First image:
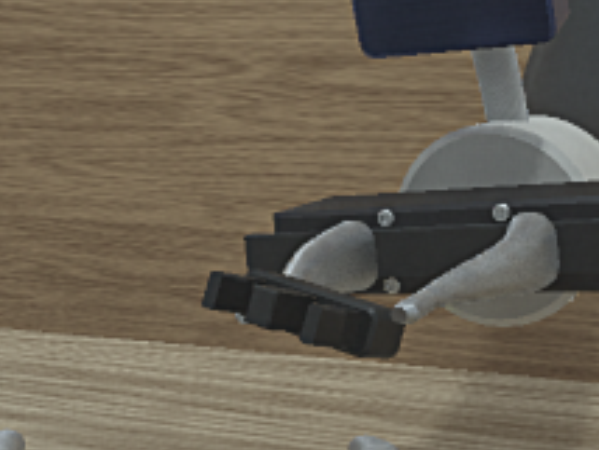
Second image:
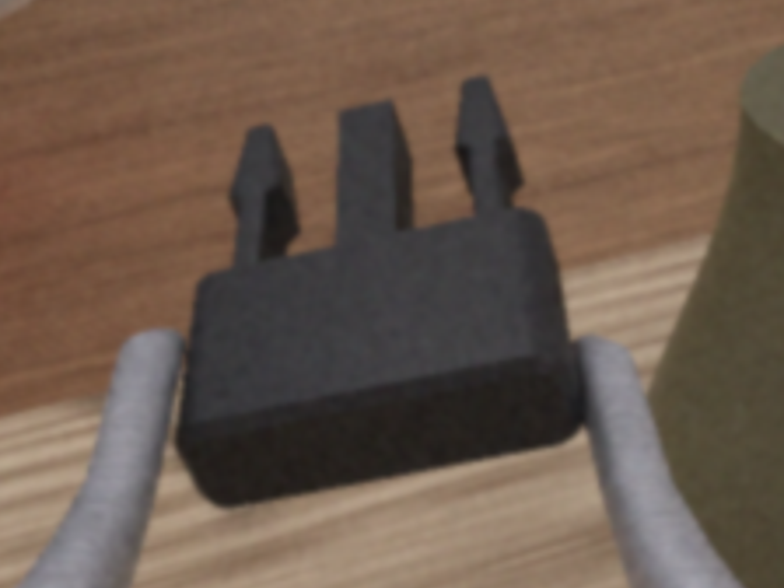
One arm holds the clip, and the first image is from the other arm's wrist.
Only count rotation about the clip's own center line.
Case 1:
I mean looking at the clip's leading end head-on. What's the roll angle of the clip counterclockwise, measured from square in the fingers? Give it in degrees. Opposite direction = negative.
-17
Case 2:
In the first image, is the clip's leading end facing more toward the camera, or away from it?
toward
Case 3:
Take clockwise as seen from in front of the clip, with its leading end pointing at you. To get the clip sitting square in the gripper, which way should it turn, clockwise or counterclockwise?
counterclockwise
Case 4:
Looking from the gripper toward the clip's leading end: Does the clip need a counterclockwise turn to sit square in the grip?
no
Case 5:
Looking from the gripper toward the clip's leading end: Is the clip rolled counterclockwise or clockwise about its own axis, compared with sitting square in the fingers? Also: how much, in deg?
17° counterclockwise
